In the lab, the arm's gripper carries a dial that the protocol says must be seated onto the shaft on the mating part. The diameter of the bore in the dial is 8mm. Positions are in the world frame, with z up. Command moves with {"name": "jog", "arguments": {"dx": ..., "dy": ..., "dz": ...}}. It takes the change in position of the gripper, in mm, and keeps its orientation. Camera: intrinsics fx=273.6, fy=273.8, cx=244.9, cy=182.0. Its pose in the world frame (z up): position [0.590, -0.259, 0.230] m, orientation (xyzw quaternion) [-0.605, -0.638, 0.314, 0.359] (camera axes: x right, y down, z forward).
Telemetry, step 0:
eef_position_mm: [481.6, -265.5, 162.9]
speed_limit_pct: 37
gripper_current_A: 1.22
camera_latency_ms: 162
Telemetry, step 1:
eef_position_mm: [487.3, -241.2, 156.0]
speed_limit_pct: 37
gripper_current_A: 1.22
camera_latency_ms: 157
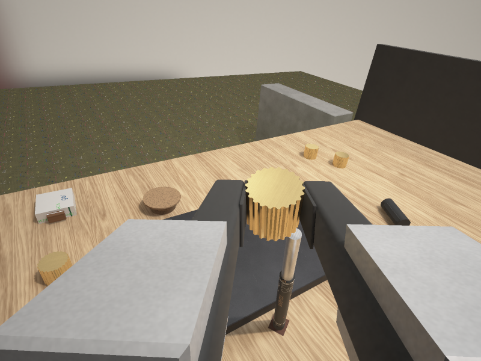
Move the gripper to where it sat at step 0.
{"name": "jog", "arguments": {"dx": -5.7, "dy": -24.3, "dz": 6.9}}
